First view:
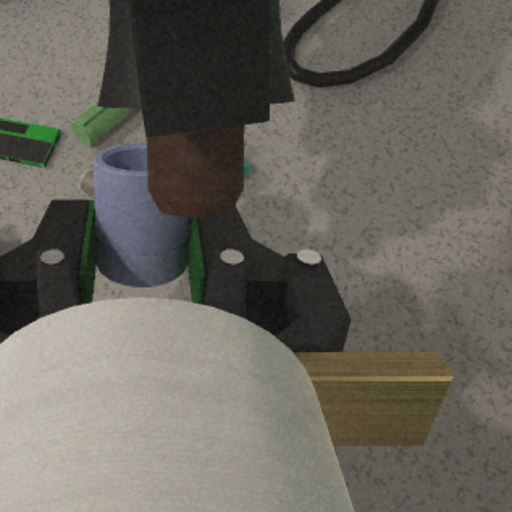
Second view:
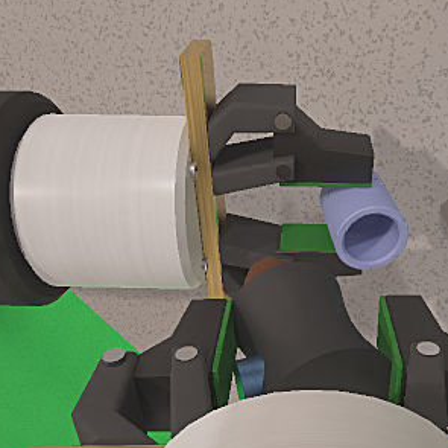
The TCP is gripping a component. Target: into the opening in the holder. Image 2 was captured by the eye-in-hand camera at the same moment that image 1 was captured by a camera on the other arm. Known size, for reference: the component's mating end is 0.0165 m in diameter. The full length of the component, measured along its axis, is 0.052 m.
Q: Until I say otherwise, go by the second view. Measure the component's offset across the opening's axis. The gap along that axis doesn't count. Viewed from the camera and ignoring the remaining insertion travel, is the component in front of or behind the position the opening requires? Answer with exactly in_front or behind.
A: behind
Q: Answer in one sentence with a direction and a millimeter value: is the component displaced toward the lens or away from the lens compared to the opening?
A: It is displaced 1 mm away from the lens.
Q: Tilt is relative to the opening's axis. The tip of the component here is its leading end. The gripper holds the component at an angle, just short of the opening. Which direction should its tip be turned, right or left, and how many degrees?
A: Right, 11 degrees
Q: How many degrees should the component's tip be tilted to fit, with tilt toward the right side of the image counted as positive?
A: 11°
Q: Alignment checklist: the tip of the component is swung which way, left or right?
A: left
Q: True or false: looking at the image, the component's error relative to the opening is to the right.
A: False
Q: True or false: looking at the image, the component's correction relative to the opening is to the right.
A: True
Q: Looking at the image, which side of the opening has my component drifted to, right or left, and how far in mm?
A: Left, 33 mm
